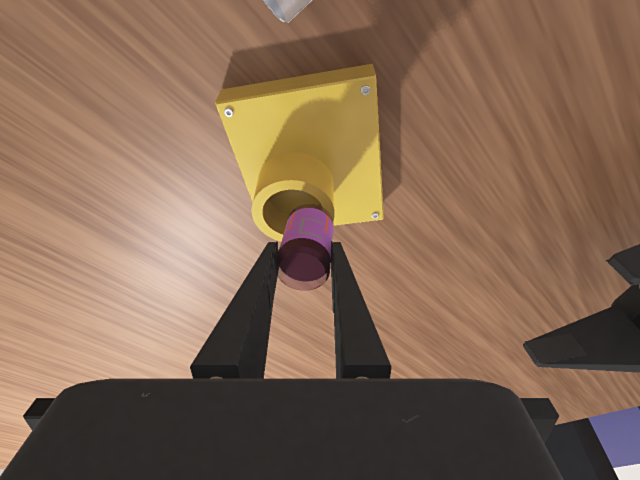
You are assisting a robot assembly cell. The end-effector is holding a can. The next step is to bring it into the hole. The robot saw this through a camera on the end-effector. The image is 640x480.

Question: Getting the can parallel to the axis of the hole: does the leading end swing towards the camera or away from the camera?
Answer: towards
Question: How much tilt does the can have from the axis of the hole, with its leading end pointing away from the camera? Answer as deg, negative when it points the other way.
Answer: 11
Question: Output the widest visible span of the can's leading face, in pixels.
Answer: 38 px
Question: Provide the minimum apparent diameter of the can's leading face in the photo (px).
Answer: 33 px
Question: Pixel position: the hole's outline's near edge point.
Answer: (294, 189)
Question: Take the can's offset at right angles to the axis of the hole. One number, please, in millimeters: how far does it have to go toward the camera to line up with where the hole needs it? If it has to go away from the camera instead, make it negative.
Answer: +2.9 mm
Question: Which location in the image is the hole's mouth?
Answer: (293, 214)
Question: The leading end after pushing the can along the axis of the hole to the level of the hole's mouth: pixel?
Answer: (311, 219)
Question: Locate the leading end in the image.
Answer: (311, 222)
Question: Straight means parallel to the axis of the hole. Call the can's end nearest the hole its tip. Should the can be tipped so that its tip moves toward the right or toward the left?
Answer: Its tip should move toward the left.
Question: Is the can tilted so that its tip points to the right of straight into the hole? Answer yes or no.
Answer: yes
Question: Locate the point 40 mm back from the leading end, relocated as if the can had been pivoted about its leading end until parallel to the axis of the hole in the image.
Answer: (309, 280)
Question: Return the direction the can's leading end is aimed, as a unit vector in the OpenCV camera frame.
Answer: [0.07, -0.54, 0.84]
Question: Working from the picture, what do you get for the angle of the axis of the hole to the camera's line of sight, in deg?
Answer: 41 deg
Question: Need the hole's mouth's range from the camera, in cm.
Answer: 19.5 cm
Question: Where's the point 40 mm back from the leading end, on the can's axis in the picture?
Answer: (302, 267)
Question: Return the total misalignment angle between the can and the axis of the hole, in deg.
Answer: 12 deg
